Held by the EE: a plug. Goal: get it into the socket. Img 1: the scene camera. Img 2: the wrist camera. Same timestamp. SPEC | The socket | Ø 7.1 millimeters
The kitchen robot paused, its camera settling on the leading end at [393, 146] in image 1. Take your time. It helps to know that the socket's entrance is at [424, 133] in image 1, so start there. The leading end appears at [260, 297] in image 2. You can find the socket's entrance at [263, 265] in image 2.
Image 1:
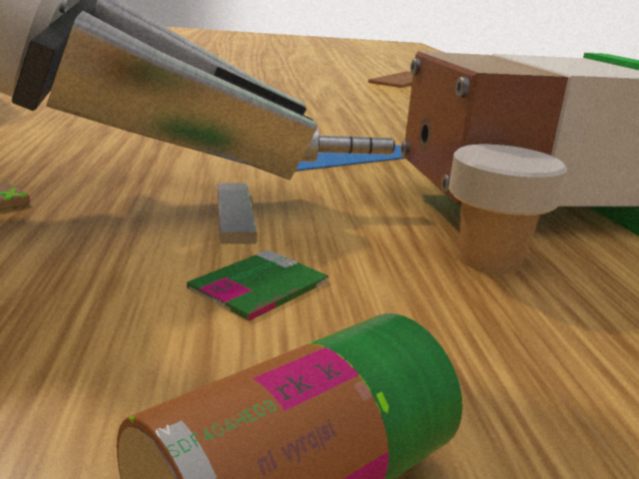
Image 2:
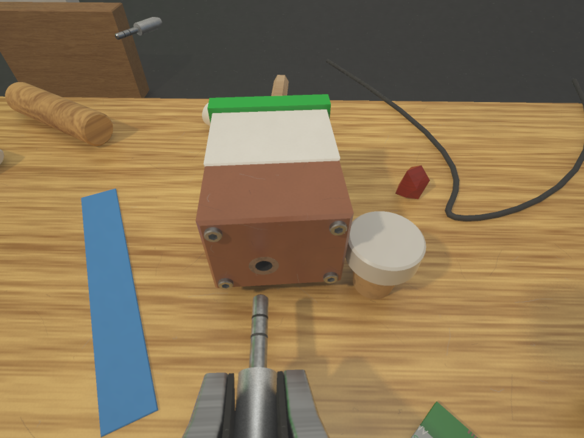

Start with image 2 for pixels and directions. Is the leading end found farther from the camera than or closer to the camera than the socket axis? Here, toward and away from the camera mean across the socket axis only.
farther

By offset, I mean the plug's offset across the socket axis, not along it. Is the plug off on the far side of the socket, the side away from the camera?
Yes

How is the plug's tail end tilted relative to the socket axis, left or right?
left

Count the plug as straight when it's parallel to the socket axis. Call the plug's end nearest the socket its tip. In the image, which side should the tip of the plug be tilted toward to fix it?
Left
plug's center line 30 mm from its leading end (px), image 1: [315, 143]
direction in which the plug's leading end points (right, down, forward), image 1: [0.99, 0.01, 0.16]
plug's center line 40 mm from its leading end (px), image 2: [256, 406]
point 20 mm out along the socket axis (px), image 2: [264, 309]
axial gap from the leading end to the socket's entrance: 1.13 cm
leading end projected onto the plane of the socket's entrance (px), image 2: [260, 273]
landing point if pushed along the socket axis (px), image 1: [421, 146]
